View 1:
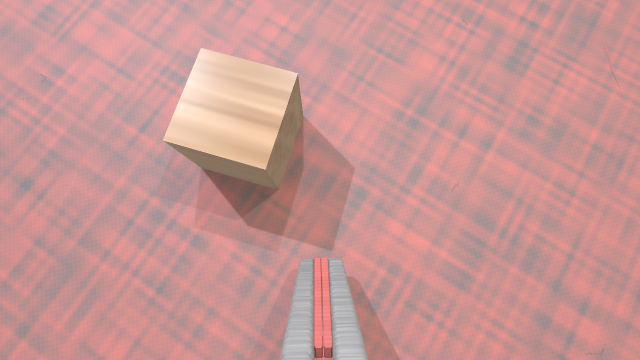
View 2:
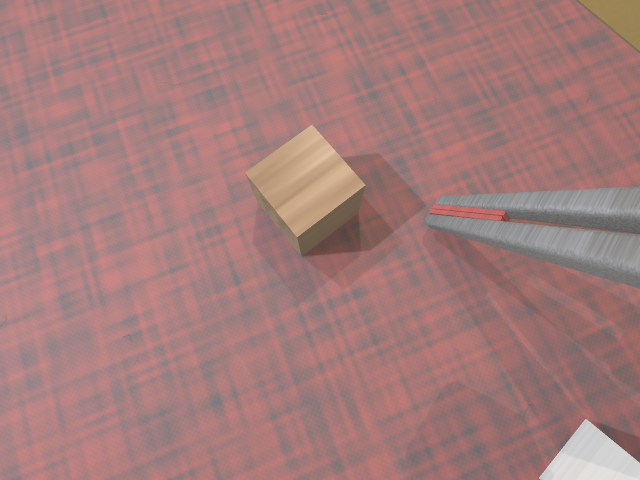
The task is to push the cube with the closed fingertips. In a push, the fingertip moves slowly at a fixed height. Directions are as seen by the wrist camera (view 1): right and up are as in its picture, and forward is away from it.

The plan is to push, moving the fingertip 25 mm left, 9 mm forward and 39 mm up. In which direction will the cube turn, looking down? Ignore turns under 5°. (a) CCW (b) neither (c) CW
b
